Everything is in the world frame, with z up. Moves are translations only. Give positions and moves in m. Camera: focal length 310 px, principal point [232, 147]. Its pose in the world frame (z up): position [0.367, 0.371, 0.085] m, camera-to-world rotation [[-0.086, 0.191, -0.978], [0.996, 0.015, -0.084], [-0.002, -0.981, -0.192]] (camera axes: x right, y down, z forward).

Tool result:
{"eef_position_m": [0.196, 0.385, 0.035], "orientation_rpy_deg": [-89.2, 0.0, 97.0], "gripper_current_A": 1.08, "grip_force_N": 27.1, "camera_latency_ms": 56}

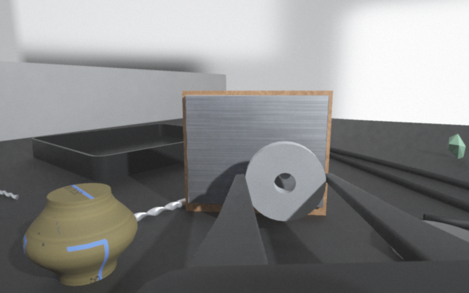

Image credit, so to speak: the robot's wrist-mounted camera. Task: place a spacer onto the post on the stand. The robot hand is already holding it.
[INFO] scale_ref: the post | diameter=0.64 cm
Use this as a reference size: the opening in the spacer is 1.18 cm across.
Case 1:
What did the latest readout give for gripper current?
1.08 A

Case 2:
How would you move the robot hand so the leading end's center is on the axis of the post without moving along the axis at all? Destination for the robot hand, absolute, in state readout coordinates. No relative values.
[0.196, 0.386, 0.037]
